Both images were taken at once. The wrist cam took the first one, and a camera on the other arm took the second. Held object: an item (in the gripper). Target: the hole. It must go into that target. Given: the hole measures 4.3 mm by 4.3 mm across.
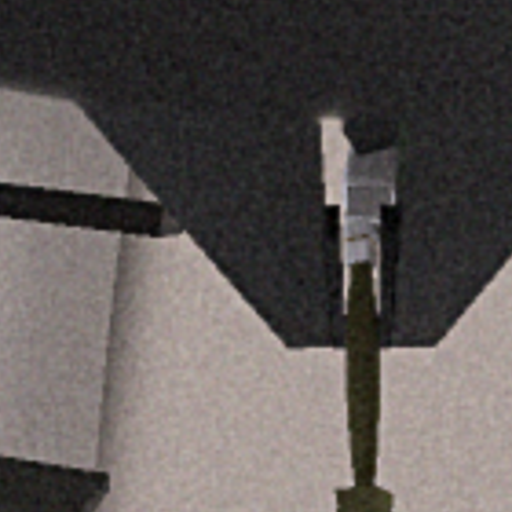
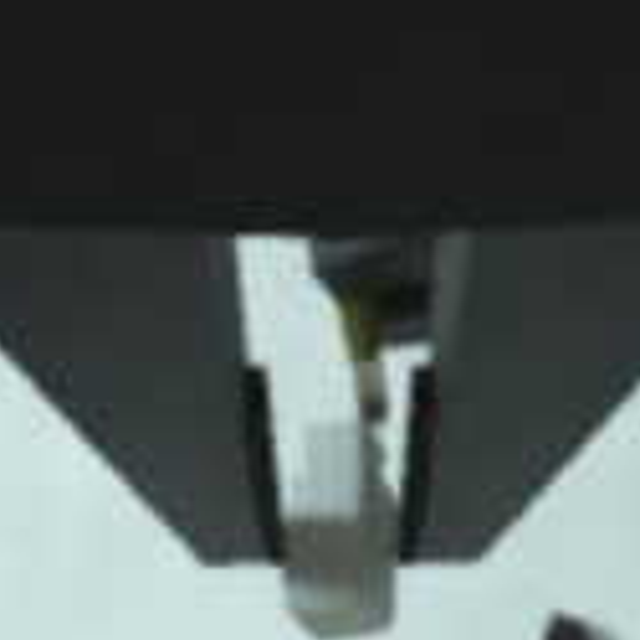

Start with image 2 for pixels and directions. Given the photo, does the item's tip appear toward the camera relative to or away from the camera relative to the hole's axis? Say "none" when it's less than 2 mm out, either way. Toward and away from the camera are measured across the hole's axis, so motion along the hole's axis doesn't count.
none
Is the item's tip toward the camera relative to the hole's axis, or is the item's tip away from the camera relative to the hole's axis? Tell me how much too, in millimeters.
Toward, 1 mm
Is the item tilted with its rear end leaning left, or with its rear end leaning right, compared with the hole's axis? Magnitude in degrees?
Left, 8°
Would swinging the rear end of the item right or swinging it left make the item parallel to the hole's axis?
Right
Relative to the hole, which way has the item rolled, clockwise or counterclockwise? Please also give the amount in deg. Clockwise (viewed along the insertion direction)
Can't tell exactly from this view: somewhere between 2° clockwise and 40° counterclockwise. I'd look again from closer, or from another side.
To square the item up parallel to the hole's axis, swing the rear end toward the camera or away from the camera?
Away
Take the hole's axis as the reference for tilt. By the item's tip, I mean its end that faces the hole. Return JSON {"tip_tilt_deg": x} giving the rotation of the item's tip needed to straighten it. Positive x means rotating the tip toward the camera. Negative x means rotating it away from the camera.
{"tip_tilt_deg": 6}
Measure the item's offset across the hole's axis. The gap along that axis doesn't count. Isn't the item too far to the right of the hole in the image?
Yes
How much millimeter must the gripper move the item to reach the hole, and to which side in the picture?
4 mm to the left
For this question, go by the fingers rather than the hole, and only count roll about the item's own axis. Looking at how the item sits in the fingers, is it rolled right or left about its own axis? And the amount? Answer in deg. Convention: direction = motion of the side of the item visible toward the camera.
Can't tell exactly from this view: somewhere between 0° and 42° right. A closer look or another angle would help.
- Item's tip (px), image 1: (360, 224)
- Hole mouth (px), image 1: (366, 229)
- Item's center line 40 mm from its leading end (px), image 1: (364, 457)
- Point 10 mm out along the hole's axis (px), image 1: (358, 279)
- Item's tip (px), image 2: (374, 427)
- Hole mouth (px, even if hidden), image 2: (344, 438)
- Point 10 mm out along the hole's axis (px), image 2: (347, 369)
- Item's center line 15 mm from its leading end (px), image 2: (359, 319)
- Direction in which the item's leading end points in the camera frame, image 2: [0.12, 0.92, -0.37]
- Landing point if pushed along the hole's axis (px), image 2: (374, 436)
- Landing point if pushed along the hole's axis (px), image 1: (362, 217)
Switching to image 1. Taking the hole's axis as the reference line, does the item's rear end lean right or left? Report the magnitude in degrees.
Right, 10°
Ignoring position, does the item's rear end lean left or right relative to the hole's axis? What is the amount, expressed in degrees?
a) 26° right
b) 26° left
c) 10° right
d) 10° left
c
